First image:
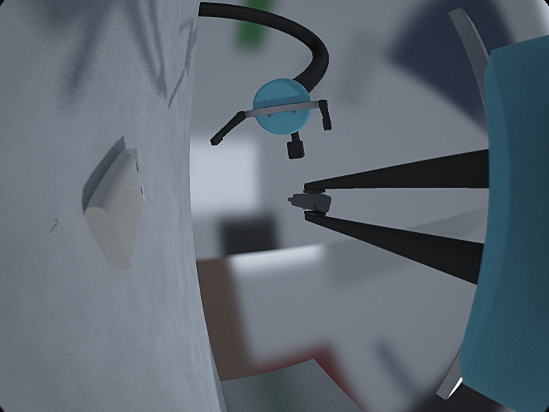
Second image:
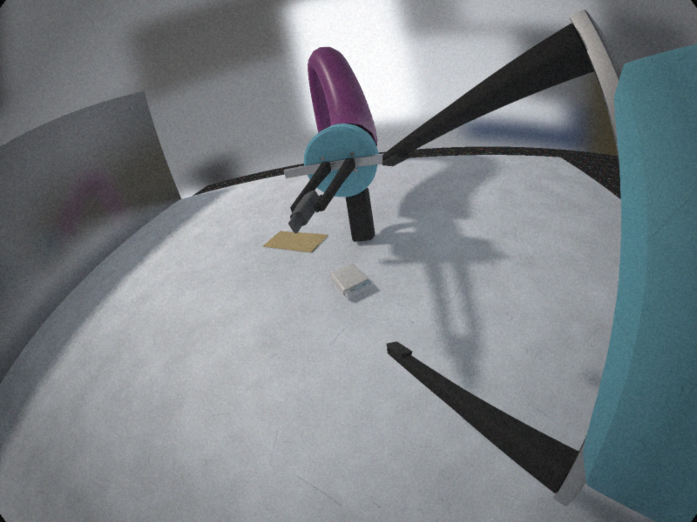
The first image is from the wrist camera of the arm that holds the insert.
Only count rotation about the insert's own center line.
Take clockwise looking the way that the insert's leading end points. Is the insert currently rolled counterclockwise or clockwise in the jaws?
Clockwise
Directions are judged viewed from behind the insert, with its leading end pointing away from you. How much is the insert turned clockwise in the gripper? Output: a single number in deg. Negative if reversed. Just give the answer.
+16.9
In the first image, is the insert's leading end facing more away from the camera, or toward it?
Away
